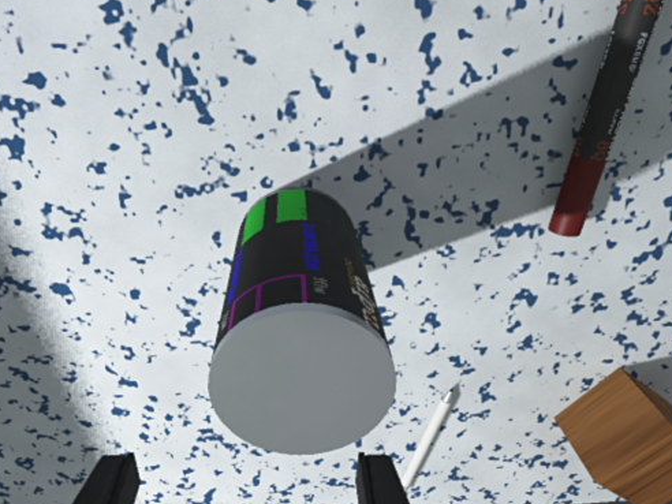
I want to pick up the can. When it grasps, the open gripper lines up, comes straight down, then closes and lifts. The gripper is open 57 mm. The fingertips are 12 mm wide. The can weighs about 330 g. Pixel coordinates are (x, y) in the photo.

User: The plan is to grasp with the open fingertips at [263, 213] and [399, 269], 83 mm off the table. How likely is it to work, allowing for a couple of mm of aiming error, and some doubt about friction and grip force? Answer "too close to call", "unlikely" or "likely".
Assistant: unlikely
